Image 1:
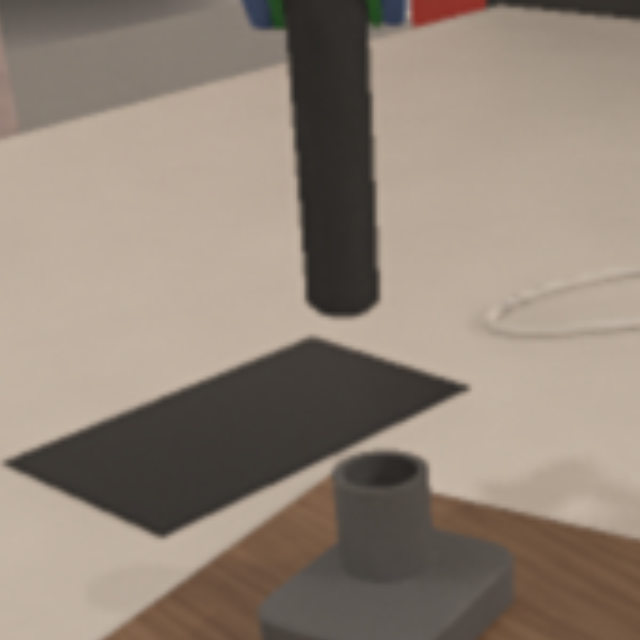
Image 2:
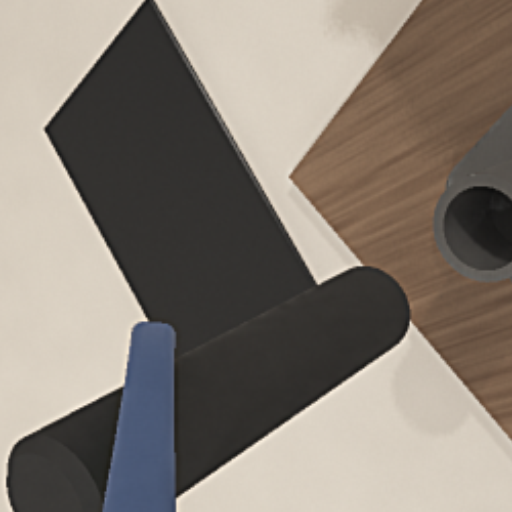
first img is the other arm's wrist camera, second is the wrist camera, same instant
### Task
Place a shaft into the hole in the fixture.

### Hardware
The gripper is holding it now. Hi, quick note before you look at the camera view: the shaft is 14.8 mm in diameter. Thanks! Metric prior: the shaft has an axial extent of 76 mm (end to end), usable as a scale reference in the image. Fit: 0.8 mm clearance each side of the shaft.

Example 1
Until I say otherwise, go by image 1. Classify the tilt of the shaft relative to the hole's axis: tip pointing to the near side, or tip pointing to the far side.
Far side

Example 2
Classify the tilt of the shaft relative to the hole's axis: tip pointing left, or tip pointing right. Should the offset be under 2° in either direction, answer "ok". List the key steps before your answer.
Tip at (343, 305)
50 mm back along its center line: (328, 48)
If it were straight, that would be at (320, 41)
The difference has a component of 7.3 px right
At about 5.58 px/mm, that's 7.3 / 5.58 = 1.3 mm
Its rear end leans asin(1.3 / 50) = 1° that way, so its tip points left
Answer: ok
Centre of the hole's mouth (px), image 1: (380, 471)
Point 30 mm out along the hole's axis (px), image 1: (370, 338)
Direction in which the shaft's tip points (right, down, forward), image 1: [-0.02, 0.80, 0.60]
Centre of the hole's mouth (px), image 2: (482, 228)
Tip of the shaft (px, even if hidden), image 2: (372, 307)
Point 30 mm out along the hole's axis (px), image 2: (397, 268)
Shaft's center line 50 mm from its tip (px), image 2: (189, 417)
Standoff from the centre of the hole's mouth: 37.5 mm
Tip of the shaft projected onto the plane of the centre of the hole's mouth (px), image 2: (481, 253)
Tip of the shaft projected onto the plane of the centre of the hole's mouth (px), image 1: (358, 473)
